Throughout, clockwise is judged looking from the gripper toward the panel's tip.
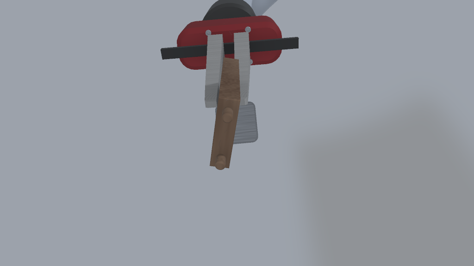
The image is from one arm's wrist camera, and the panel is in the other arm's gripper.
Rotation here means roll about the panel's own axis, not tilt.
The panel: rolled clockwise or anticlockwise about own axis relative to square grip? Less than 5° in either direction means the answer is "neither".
Anticlockwise
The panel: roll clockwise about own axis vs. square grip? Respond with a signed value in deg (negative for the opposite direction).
-13
